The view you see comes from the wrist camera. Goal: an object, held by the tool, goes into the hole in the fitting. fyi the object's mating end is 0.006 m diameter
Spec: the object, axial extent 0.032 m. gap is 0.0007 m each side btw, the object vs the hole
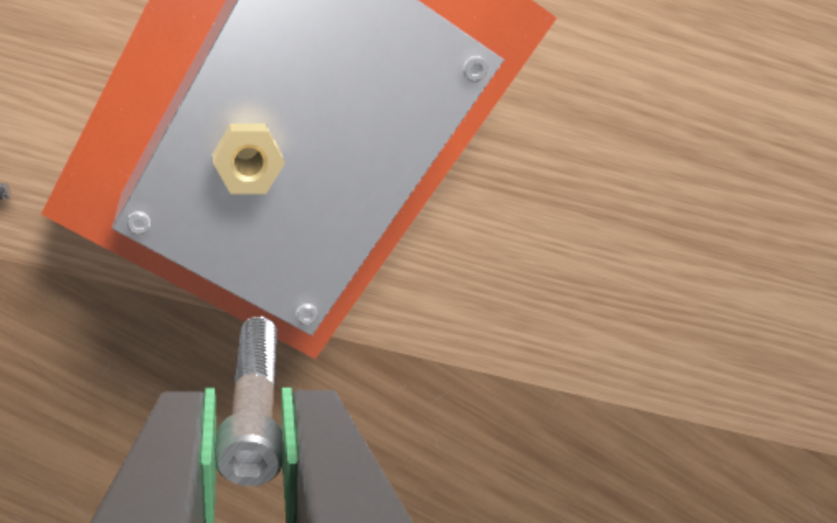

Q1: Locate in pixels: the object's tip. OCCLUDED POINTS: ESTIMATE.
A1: x=258, y=331
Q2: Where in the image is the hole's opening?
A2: x=249, y=163
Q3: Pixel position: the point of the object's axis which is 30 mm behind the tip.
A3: x=248, y=452
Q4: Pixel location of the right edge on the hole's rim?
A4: x=263, y=160
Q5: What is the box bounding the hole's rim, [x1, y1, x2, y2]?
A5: [234, 148, 263, 177]
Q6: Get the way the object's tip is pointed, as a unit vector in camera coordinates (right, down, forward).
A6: [0.07, -0.58, 0.81]
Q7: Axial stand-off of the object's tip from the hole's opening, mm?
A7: Can't tell exactly when looking along the axis: probably 76 to 99 mm. A side view would settle it.
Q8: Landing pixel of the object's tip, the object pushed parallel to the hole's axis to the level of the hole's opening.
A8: x=236, y=183
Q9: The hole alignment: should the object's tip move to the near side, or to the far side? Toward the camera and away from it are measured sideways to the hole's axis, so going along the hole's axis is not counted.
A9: near side
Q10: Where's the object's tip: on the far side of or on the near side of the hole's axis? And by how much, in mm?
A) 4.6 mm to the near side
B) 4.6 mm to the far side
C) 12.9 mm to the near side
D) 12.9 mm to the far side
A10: B
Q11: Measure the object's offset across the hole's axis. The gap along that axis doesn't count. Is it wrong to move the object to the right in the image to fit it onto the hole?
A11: No
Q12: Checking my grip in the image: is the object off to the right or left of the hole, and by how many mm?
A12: Left, 4.1 mm
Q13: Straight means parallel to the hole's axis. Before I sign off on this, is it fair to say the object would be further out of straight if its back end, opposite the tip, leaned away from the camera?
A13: Yes
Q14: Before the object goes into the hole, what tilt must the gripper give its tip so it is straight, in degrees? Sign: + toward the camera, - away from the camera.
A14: -7°
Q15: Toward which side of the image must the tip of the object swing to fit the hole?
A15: Left
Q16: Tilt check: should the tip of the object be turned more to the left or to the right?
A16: left
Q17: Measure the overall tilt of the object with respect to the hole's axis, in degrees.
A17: 10°
